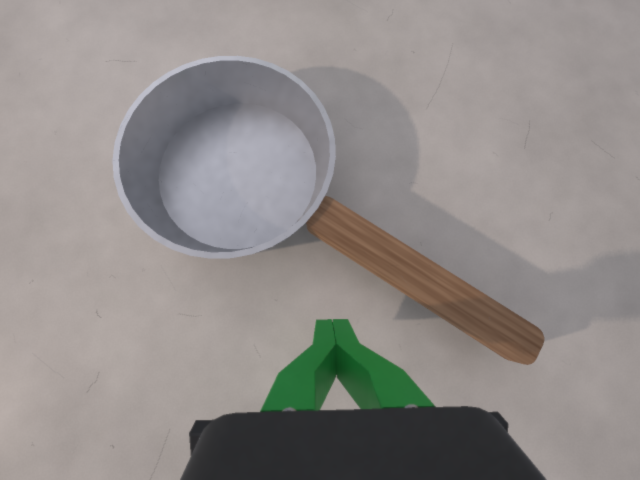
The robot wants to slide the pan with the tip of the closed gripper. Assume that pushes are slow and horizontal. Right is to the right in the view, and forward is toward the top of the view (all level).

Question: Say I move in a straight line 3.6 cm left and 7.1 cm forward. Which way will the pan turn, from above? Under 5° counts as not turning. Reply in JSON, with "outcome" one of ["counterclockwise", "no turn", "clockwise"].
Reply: {"outcome": "no turn"}
